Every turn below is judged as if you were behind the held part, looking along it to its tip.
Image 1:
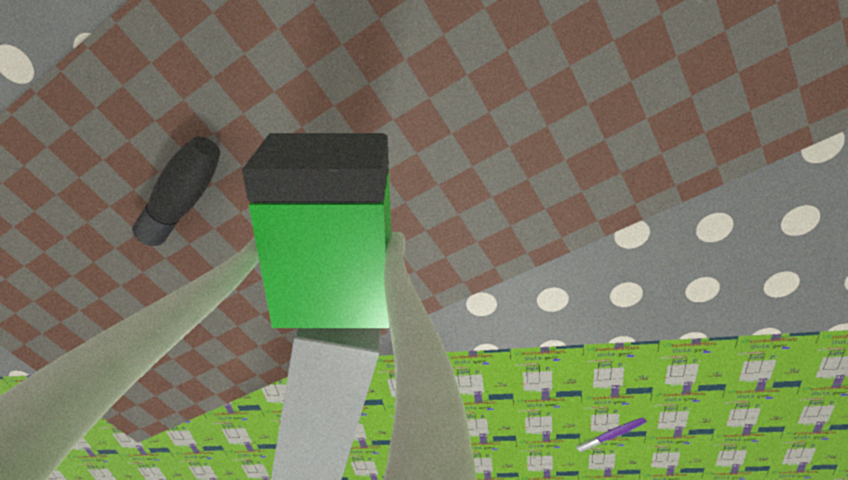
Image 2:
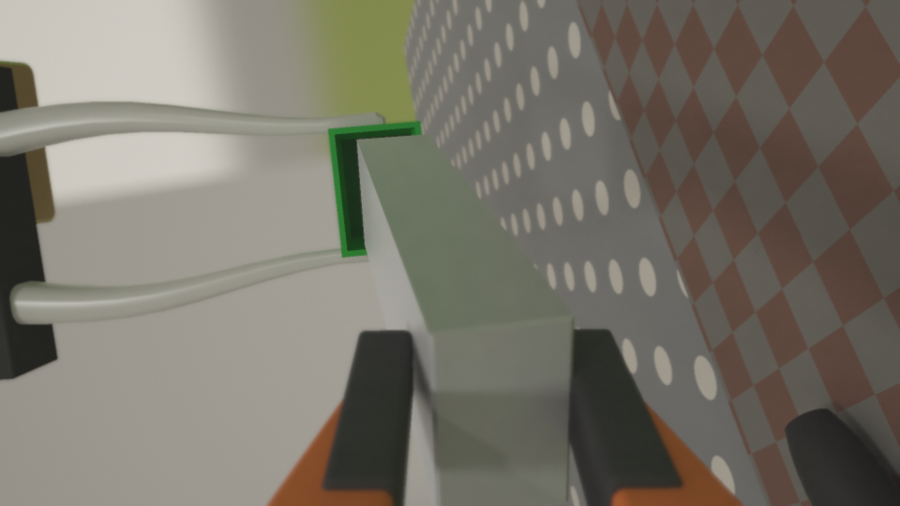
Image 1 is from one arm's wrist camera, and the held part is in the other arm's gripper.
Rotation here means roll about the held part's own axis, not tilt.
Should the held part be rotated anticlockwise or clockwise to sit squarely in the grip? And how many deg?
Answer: clockwise, 1.6 degrees
